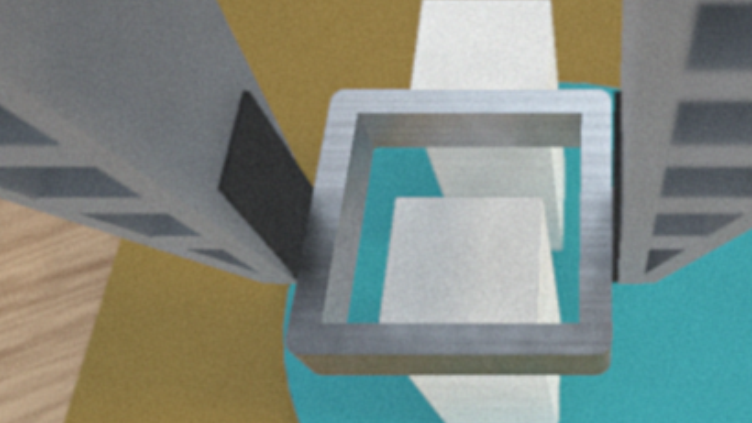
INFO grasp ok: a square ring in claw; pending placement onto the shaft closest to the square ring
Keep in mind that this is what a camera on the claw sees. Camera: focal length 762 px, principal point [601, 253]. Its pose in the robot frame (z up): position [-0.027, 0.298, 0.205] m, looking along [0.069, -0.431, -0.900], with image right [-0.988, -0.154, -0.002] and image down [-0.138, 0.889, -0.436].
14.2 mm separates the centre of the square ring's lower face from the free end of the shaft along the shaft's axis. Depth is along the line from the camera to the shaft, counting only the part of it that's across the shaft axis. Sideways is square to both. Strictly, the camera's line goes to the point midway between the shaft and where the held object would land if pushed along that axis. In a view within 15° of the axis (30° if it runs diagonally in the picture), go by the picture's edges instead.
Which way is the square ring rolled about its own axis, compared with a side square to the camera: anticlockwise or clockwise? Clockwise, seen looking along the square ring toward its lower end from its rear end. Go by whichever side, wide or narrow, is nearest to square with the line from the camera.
Clockwise
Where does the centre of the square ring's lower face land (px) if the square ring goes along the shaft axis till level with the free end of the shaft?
[483, 278]
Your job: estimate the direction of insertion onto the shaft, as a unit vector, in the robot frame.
[0.00, 0.00, -1.00]
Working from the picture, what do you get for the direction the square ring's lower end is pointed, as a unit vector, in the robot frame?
[0.00, 0.00, -1.00]
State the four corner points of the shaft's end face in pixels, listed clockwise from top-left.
[396, 197], [542, 197], [537, 335], [377, 336]
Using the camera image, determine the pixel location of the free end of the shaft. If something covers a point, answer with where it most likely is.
[463, 263]
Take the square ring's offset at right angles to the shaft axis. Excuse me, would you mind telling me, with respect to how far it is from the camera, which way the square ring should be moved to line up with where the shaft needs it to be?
Farther from the camera
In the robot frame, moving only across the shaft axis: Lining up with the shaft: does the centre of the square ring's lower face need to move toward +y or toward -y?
-y
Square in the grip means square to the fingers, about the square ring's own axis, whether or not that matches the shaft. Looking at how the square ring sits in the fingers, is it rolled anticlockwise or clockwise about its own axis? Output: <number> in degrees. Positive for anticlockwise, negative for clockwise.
0.0
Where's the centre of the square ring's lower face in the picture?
[470, 240]
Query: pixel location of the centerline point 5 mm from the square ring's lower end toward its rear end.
[465, 224]
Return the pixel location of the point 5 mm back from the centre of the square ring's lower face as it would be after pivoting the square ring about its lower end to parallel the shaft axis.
[465, 224]
